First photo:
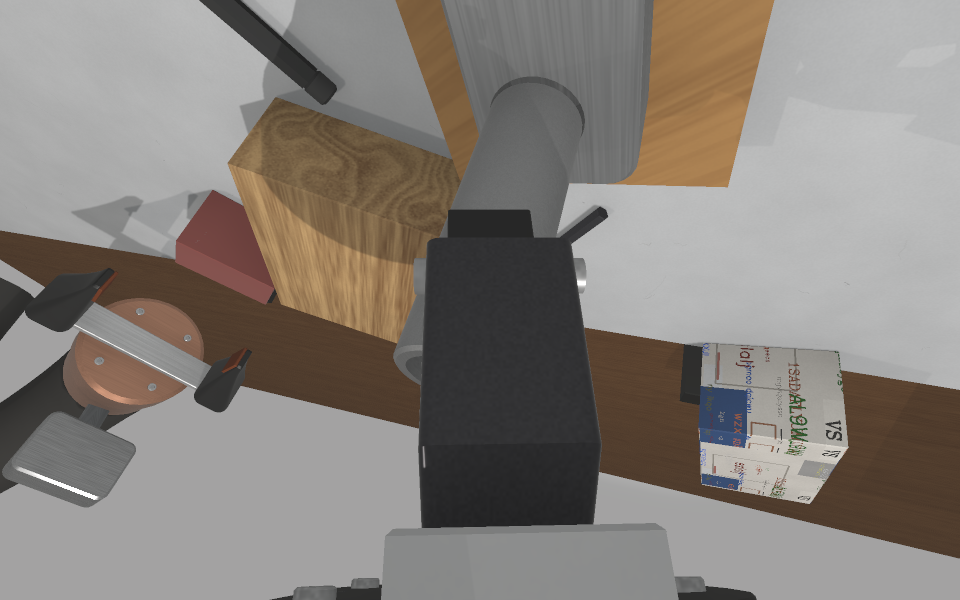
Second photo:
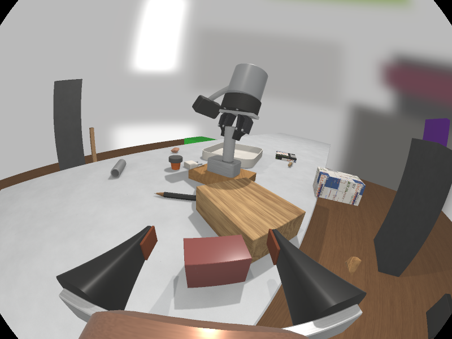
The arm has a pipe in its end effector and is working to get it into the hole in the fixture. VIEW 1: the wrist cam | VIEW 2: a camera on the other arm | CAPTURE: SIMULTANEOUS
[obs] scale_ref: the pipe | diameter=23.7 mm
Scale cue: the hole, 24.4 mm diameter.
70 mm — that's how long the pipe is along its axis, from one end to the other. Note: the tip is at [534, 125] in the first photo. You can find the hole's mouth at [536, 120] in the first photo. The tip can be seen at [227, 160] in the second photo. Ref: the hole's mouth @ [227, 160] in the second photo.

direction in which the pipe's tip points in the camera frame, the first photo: [0.27, -0.84, 0.48]
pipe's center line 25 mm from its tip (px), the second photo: [228, 148]
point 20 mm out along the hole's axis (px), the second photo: [228, 151]
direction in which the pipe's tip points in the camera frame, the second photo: [-0.09, 0.94, 0.34]
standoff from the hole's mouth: 1.9 mm
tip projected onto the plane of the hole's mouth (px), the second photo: [227, 160]
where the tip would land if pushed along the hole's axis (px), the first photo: [536, 120]
